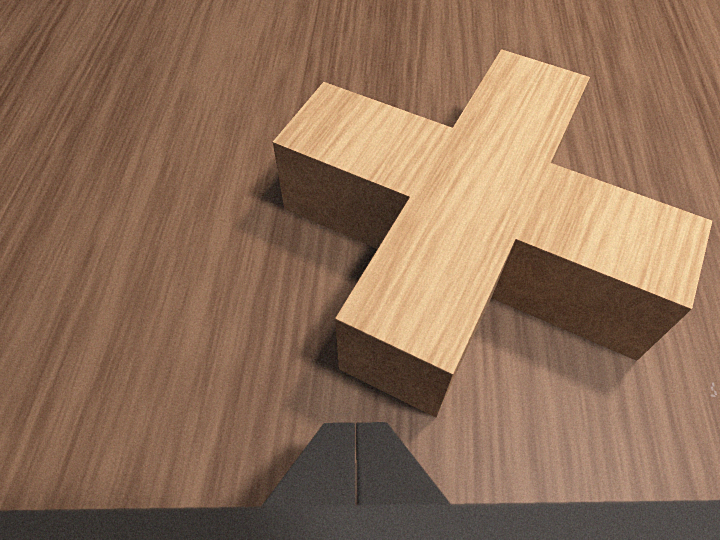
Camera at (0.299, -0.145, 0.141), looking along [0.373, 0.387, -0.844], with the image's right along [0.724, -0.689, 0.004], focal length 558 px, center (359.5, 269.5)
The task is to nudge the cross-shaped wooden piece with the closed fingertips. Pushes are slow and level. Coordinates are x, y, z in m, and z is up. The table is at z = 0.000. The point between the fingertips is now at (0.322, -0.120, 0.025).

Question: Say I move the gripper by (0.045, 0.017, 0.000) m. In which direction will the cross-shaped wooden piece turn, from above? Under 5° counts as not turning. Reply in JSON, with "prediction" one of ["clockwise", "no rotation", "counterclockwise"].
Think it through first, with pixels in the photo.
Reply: The push goes from (355, 429) to (441, 257).
In the photo, it goes mostly up.
The center of mass is at (472, 214). Projected to the push's height, it's at (478, 190).
The push's line passes through the center of mass.
Pushing up, through the center of mass, slides it with almost no turn.
Answer: {"prediction": "no rotation"}

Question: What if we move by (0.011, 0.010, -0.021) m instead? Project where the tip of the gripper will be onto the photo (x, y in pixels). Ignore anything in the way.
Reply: (358, 396)

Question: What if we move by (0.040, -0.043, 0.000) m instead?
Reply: (639, 447)

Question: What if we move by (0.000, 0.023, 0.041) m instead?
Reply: (255, 250)
